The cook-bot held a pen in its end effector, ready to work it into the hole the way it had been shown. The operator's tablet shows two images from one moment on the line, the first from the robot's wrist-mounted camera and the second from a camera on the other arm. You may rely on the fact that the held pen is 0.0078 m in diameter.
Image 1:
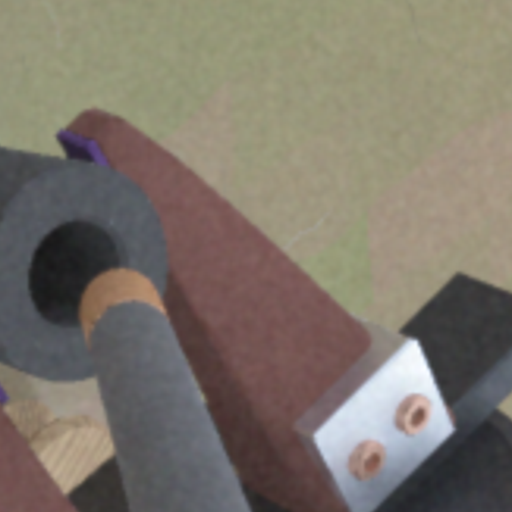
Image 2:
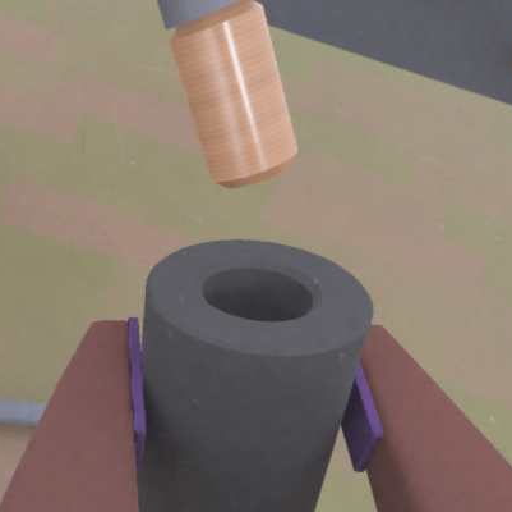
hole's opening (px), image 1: (77, 275)
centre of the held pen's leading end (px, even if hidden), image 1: (119, 307)
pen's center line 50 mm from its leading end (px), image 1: (173, 467)
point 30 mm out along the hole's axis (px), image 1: (236, 321)
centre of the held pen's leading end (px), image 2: (255, 175)
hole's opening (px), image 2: (257, 288)
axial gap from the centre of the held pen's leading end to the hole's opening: 11.5 mm
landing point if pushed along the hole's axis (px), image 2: (237, 288)
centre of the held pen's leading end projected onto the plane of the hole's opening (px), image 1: (64, 290)
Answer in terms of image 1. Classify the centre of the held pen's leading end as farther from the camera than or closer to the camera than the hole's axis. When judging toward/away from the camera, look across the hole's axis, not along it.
closer
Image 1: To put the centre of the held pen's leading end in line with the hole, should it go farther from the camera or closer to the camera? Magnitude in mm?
farther, 1.0 mm
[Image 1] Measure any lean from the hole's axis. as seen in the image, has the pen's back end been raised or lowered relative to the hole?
it's been lowered.
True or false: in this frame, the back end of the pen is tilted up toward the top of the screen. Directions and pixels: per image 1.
False
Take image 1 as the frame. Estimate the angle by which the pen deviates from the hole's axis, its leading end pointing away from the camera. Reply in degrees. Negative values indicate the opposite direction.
22
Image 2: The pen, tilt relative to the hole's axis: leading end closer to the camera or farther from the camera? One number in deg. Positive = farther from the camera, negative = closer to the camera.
-7
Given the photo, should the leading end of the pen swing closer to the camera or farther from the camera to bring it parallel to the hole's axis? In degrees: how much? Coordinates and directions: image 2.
farther, 7°
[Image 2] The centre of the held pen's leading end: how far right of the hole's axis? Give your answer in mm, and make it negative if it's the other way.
-1.9
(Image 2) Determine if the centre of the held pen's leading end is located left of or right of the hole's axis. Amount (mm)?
left, 1.9 mm
